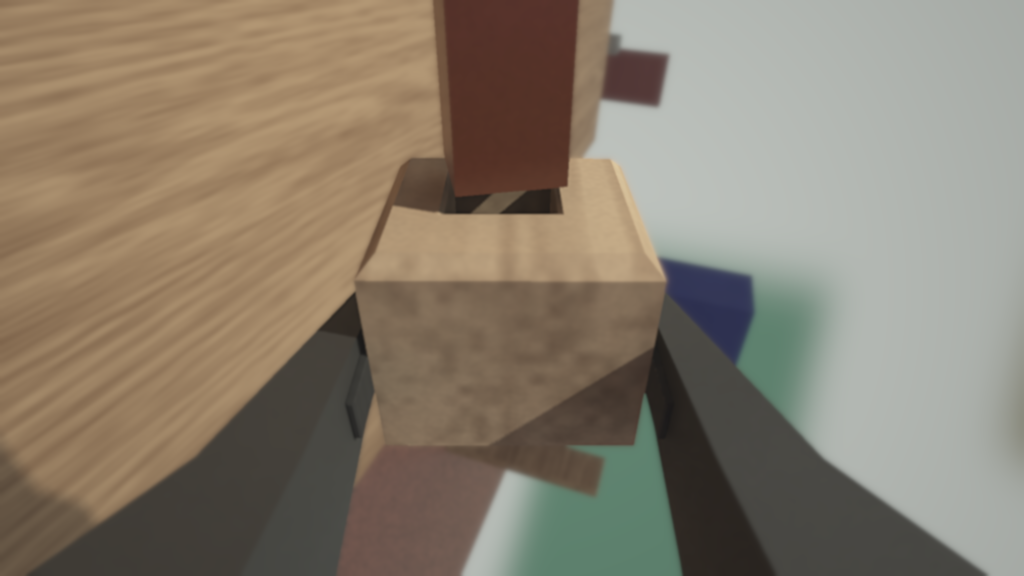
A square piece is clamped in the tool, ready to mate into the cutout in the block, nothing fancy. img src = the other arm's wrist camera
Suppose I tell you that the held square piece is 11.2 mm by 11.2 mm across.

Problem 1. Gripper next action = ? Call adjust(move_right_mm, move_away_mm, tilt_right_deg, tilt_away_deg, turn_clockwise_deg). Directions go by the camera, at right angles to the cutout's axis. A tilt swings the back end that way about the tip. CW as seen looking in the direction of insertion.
adjust(0.0, 0.1, 0, 0, 12)
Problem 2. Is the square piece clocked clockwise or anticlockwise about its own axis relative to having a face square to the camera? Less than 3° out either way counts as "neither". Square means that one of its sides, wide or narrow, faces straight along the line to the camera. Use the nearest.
Anticlockwise
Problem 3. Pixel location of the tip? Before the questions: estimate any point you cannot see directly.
(501, 169)
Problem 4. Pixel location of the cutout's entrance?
(501, 187)
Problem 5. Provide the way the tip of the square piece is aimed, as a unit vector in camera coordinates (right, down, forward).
[0.00, 0.82, 0.58]
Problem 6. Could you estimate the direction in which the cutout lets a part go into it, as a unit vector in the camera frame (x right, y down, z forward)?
[0.00, 0.82, 0.58]
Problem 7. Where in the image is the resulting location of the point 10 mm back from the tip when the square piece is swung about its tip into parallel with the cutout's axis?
(501, 71)
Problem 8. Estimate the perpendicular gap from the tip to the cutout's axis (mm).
0.1 mm
